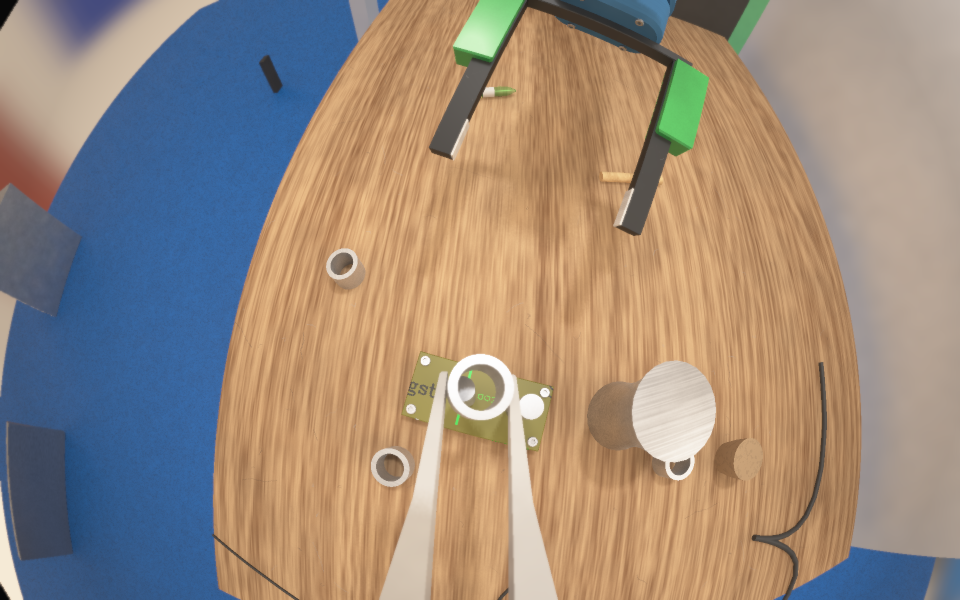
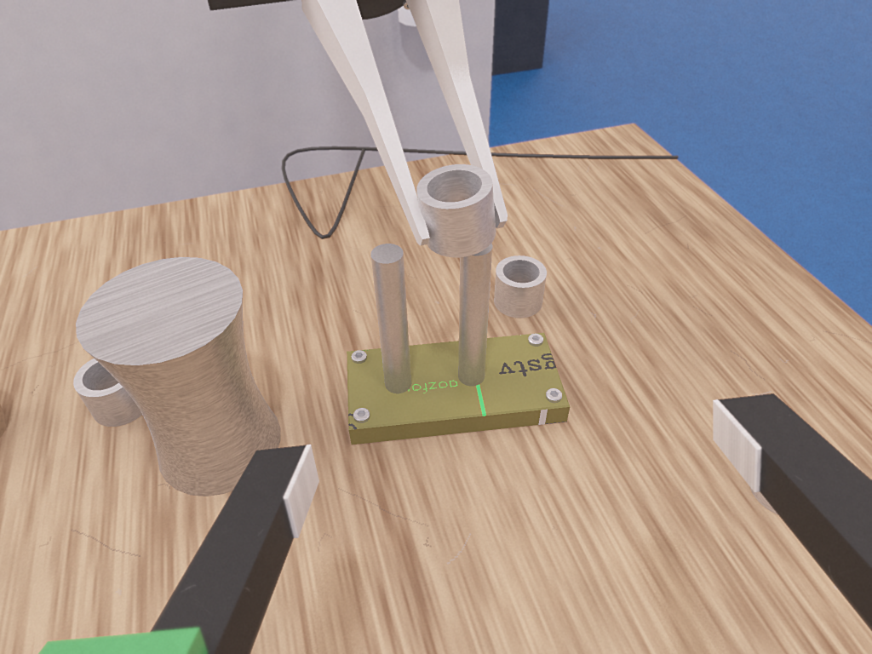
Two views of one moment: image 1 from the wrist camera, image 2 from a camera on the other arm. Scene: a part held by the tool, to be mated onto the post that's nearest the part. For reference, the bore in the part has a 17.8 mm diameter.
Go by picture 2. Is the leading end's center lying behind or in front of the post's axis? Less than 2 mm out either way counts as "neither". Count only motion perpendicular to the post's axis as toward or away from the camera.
neither
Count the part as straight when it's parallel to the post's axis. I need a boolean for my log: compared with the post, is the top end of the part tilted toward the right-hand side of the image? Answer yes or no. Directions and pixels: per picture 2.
no
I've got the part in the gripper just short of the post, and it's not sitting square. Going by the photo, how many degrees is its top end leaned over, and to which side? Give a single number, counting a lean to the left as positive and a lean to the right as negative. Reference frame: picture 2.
6°
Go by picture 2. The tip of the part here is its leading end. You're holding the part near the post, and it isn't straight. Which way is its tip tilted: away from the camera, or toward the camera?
away
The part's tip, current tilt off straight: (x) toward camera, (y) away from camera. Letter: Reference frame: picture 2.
y
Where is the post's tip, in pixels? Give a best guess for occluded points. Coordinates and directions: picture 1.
(462, 388)
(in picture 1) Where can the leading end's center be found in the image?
(475, 391)
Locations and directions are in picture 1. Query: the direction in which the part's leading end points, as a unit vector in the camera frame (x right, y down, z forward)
[-0.16, 0.31, 0.94]
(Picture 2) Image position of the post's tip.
(476, 245)
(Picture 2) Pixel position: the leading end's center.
(460, 234)
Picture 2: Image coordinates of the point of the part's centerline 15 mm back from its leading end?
(455, 198)
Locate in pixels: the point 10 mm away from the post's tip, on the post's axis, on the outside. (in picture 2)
(477, 222)
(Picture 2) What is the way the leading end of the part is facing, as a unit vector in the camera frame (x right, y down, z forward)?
[0.13, 0.68, 0.72]
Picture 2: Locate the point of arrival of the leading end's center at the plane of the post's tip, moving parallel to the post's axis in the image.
(460, 247)
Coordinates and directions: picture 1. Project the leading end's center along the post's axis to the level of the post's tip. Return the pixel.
(475, 392)
